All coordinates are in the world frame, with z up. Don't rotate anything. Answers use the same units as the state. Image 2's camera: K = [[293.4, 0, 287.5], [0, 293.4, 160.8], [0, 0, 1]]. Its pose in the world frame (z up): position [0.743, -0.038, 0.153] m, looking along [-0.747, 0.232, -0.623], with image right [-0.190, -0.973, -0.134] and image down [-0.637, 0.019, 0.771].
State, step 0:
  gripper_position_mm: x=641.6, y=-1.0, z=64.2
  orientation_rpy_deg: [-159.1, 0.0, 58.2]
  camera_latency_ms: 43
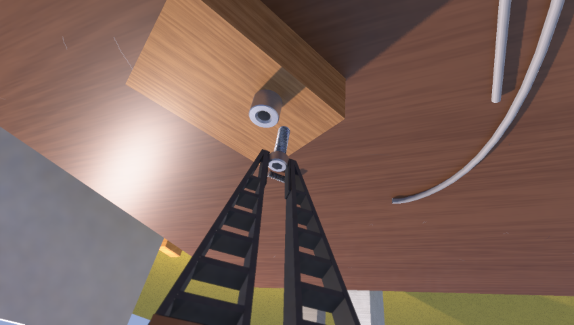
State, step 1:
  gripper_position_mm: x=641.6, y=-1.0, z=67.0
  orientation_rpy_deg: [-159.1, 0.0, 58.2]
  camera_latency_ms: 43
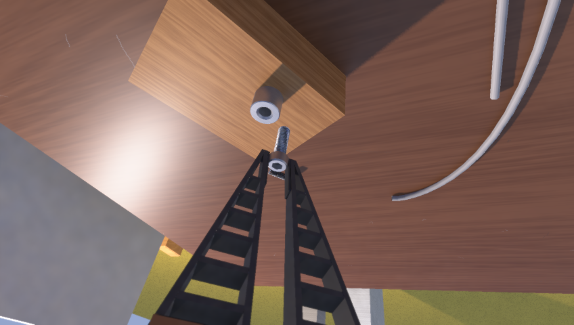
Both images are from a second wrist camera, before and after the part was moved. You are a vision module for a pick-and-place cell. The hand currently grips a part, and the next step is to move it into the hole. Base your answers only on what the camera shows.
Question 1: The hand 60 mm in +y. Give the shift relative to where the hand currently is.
x=0.0, y=60.0, z=0.0
